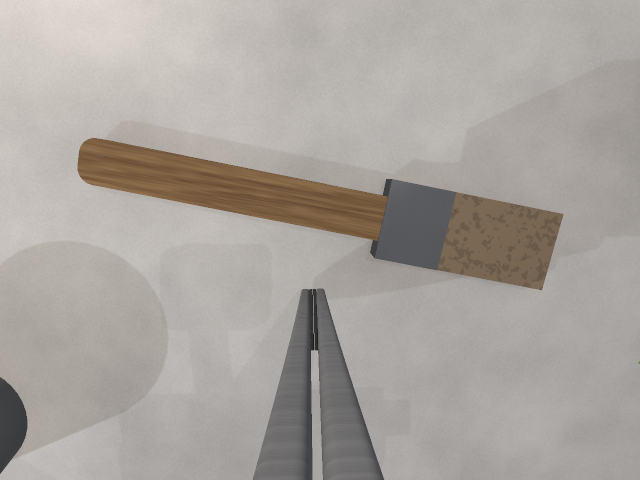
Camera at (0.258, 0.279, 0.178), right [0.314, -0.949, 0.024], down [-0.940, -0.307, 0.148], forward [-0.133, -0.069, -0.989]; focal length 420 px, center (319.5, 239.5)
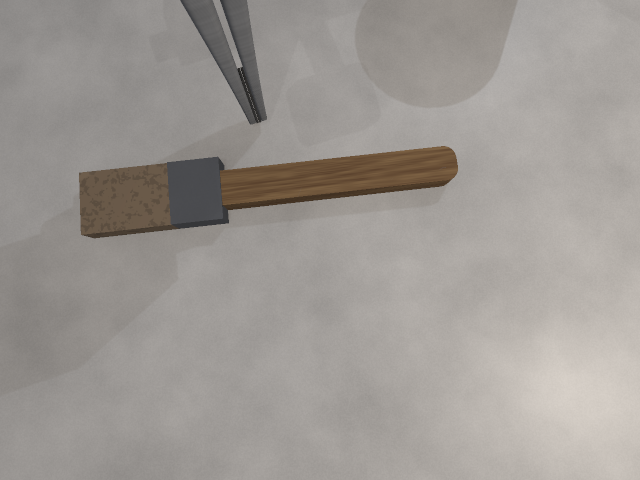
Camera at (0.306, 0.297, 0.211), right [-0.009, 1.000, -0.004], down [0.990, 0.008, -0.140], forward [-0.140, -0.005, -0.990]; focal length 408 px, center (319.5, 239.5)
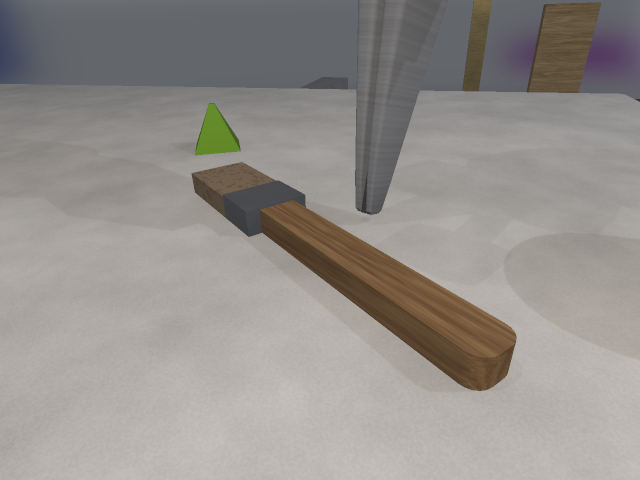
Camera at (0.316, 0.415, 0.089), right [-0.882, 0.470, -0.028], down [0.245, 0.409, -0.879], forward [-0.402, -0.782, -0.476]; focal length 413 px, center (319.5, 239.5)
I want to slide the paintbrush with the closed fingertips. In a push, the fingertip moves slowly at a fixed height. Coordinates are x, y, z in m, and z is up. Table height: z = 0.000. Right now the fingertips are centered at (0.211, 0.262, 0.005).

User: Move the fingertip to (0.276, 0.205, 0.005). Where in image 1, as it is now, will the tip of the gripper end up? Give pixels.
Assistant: (493, 192)

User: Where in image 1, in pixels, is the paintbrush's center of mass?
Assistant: (353, 212)

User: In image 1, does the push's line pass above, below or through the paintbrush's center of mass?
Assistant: Below it

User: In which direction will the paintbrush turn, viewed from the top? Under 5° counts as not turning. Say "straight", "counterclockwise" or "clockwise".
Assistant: counterclockwise
